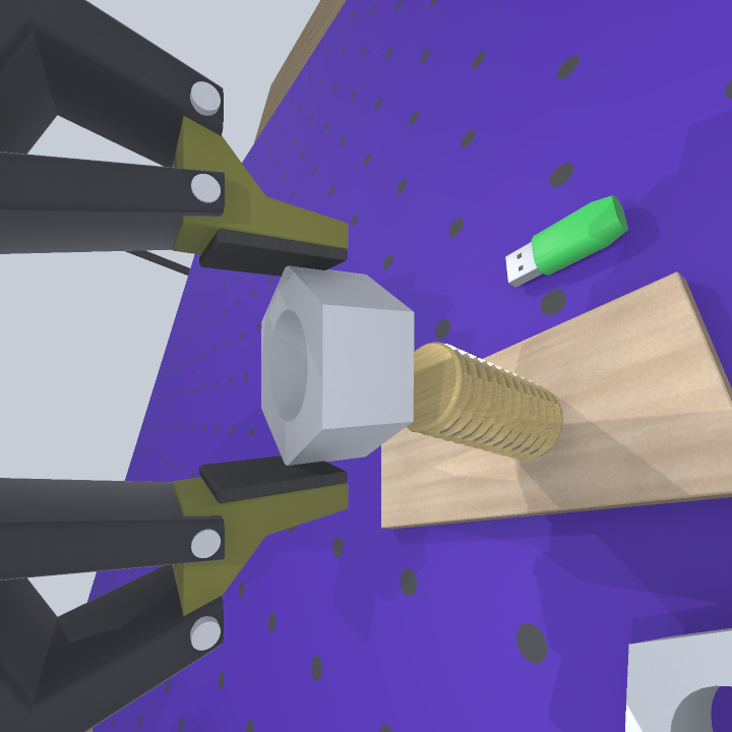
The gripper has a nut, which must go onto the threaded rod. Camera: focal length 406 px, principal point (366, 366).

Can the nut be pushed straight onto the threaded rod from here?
Not yet. Tilt the nut's back end 17° toward the top of the picture, pivoting on its leading end. Shift the nut 5.9 mm toward the viewer. Then guide it straight on.
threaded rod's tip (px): (422, 385)
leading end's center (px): (366, 365)
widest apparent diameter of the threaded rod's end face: 87 px
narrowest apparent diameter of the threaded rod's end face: 57 px
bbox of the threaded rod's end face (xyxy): [394, 343, 456, 427]
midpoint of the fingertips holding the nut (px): (326, 366)
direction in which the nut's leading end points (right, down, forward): [0.86, 0.00, 0.51]
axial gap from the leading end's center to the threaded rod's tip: 13.8 mm
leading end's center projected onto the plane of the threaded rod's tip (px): (408, 380)
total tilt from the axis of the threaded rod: 17°
